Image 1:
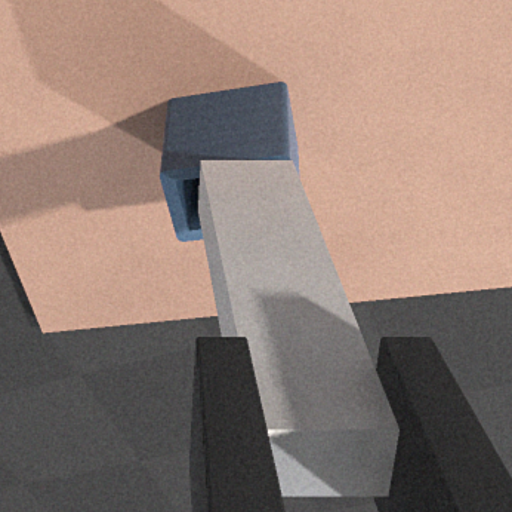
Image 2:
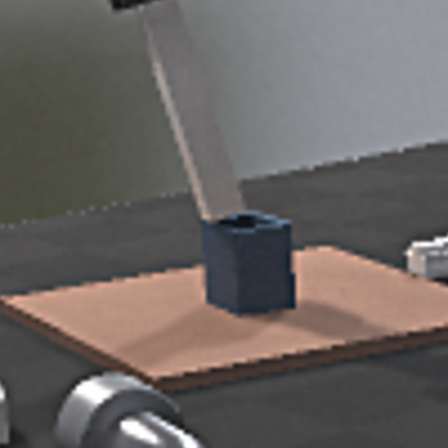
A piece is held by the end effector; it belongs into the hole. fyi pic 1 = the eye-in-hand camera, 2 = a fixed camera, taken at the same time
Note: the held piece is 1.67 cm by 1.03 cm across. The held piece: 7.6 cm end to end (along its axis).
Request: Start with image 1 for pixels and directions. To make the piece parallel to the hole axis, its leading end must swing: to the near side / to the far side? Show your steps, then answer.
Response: If it were straight, the piece would be seen about 39° from end-on
It's seen about 27° from end-on
Its back end leans 39 - 27 = 12° to the near side, so its leading end points to the far side
Final answer: near side
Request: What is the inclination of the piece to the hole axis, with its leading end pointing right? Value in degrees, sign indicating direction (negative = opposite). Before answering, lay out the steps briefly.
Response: Leading end at (244, 185)
50 mm back along its center line: (289, 340)
If it were straight, that would be at (242, 398)
The difference has a component of 44.2 px right
At about 6.98 px/mm, that's 44.2 / 6.98 = 6.3 mm
Its back end leans asin(6.3 / 50) = 7° that way, so its leading end points left
Final answer: -7
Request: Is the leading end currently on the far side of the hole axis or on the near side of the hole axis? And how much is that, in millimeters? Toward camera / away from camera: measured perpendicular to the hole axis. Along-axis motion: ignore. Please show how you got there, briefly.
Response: Image 1: leading end at (244, 185), hole at (231, 200)
Image 2: leading end at (224, 214), hole at (245, 221)
Let g be the gap along the axis, d the offset away from image 1's camera, and s the offset to the right in image 1
s ≈ 2.4 mm
In image 1 it looks -2.7 mm out along the axis: 0.64 g + 0.77 d - 0.01 s = -2.7
In image 2 it looks 2.4 mm out along the axis: 0.98 g + 0.05 d + 0.18 s = 2.4
Solving: g = 2.3 mm, d = -5.4 mm
Final answer: 5.4 mm to the near side
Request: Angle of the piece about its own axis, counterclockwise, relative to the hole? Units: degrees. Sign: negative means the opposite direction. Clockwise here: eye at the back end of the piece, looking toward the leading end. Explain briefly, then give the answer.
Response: Across its leading end, its midline runs from (199, 185) to (290, 185)
Matched to the hole, that would run from (200, 195) to (289, 175)
So it's rolled about 14° clockwise
Final answer: -14
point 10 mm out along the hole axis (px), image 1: (230, 235)
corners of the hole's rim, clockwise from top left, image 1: (175, 181), (276, 167), (286, 219), (188, 230)
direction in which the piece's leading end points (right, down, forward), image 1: [0.00, -0.46, 0.89]
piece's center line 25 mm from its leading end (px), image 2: (196, 130)
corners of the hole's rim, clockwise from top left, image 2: (211, 220), (250, 213), (280, 223), (239, 229)
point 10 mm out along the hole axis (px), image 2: (242, 186)
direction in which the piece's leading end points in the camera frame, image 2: [0.31, 0.95, -0.02]
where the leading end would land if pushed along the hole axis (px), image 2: (224, 222)
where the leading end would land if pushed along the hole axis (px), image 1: (244, 178)
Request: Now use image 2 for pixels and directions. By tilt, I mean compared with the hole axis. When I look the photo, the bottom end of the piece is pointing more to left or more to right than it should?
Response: right
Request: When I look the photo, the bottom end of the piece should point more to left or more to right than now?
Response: left
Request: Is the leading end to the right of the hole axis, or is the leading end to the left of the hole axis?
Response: left
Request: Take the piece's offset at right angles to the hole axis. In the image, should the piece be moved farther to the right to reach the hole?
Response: Yes
